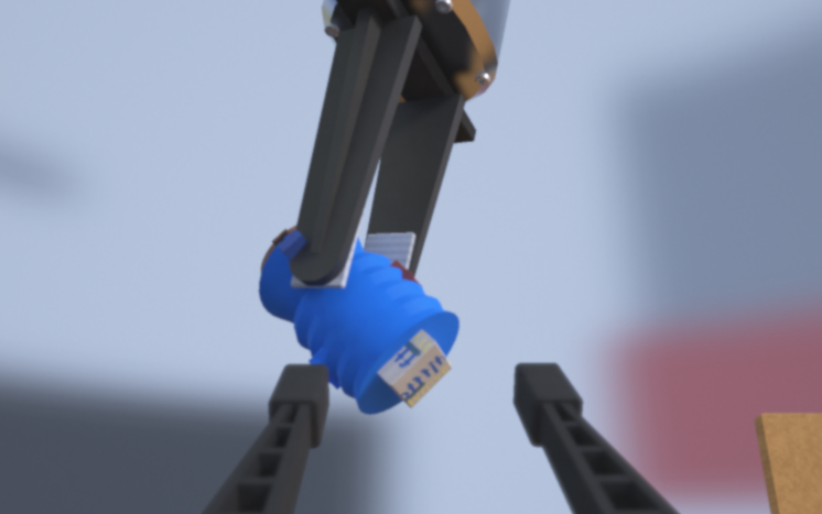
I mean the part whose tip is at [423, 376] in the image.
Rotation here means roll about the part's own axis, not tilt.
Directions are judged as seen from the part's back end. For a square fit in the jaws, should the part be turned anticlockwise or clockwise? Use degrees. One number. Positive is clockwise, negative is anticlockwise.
+8
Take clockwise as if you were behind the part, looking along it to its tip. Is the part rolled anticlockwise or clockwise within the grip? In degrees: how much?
anticlockwise, 8 degrees
